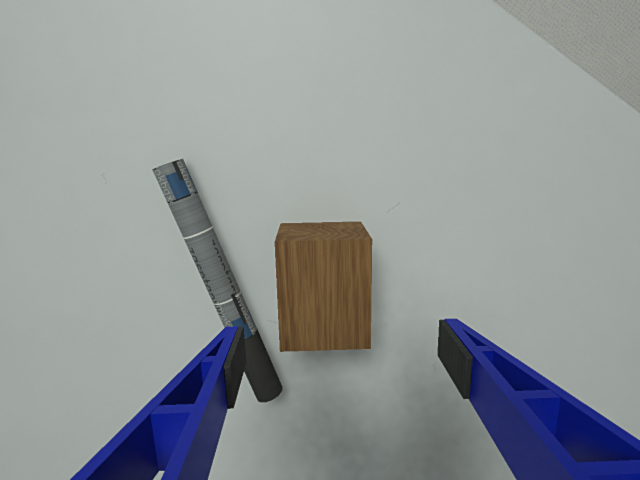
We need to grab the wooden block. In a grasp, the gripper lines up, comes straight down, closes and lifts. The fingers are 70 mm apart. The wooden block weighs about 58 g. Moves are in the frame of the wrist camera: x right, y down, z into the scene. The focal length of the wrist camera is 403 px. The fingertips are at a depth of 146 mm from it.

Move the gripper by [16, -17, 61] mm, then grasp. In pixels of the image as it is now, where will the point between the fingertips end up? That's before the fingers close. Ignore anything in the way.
[367, 277]

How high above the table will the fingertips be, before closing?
20 mm

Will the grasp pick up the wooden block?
No

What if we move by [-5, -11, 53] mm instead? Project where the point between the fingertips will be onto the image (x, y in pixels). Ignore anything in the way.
[325, 291]

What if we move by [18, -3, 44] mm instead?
[375, 311]

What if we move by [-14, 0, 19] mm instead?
[306, 329]

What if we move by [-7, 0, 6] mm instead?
[322, 336]

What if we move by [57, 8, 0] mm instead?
[498, 362]

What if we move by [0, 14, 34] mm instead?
[337, 352]

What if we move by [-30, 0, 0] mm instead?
[258, 340]

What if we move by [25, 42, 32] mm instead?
[395, 418]
